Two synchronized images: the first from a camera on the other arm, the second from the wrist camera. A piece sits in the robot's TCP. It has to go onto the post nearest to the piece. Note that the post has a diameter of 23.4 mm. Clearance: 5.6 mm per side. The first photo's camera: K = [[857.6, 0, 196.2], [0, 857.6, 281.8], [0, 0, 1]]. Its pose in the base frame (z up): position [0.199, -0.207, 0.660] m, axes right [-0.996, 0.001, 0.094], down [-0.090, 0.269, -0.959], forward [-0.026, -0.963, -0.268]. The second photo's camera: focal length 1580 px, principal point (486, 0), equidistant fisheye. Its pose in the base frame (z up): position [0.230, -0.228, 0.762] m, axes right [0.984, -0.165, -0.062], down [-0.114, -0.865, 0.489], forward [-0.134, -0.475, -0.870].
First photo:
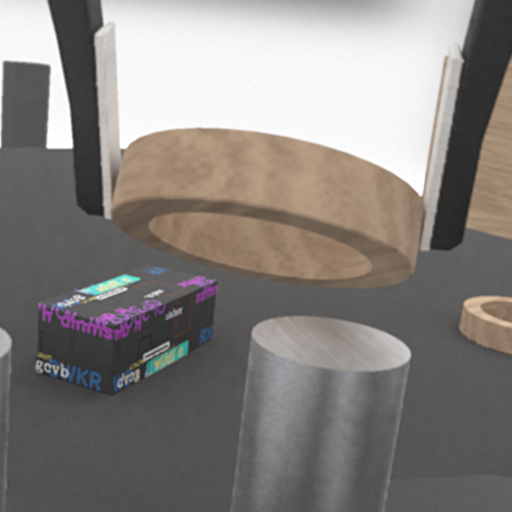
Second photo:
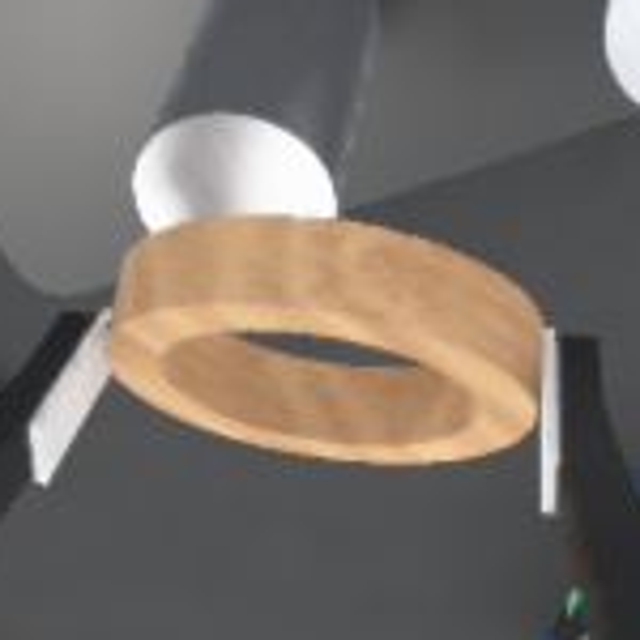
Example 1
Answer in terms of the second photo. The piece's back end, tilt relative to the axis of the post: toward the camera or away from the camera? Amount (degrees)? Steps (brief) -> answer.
If it were straight, the piece would be seen about 42° from end-on
It's seen about 68° from end-on
Its back end leans 68 - 42 = 26° away from the camera, so its leading end points toward the camera
=> Away, 26 deg

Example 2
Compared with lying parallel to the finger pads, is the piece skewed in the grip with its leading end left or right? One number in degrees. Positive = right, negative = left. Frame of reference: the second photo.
4

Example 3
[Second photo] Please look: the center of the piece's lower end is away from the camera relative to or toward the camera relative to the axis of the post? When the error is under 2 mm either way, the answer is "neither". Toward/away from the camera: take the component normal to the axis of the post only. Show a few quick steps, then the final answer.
The second photo: leading end at (331, 309), post at (233, 199)
The first photo: leading end at (258, 249), post at (330, 341)
Let g be the gap along the axis, d the offset away from the second photo's camera, and s the offset to the right in the second photo
s ≈ 13.8 mm
In the second photo it looks 8.2 mm out along the axis: 0.62 g + 0.78 d - 0.05 s = 8.2
In the first photo it looks 12.4 mm out along the axis: 0.95 g + 0.31 d + 0.08 s = 12.4
Solving: g = 11.0 mm, d = 2.6 mm
=> Away

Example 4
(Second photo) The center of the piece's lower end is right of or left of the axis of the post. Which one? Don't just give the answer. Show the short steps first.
Leading end at (331, 309), post at (233, 199)
Gap along the axis ≈ 11.1 mm
Pushed straight on, it lands at (345, 246)
Its miss has a component of 120.2 px right
Scale that way ≈ 8.71 px/mm
Offset = 120.2 / 8.71 = 13.8 mm
=> Right
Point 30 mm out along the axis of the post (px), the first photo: (359, 138)
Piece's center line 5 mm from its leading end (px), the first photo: (264, 218)
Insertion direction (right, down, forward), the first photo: [-0.09, 0.96, 0.27]
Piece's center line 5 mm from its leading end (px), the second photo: (324, 351)
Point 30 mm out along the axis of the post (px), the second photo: (176, 376)
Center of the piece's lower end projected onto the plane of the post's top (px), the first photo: (250, 317)

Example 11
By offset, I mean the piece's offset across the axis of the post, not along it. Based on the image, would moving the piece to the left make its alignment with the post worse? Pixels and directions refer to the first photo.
Yes

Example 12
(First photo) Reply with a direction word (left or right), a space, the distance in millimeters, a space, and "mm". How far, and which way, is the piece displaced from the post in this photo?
left 12.5 mm
